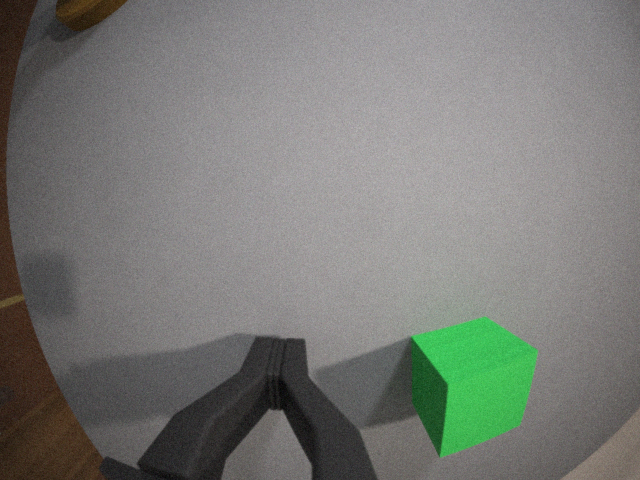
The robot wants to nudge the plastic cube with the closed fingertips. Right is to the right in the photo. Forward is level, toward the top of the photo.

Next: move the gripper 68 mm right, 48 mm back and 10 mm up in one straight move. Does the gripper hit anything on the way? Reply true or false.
true

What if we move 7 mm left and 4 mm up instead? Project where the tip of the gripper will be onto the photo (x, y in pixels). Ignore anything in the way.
[263, 360]

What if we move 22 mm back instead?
[283, 393]
